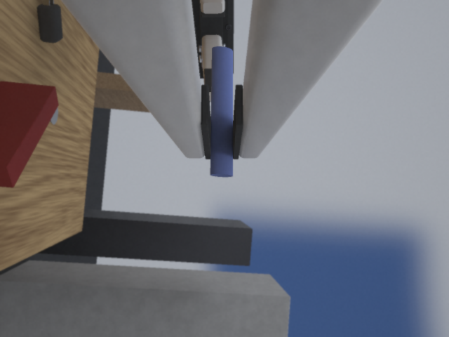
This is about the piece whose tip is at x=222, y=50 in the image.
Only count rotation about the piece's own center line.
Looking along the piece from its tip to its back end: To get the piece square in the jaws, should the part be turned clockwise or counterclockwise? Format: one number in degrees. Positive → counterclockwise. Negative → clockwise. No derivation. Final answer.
-17
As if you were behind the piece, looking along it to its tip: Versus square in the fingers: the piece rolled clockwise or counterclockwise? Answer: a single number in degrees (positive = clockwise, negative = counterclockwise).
17
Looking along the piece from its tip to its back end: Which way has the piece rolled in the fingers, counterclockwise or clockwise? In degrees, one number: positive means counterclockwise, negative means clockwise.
17
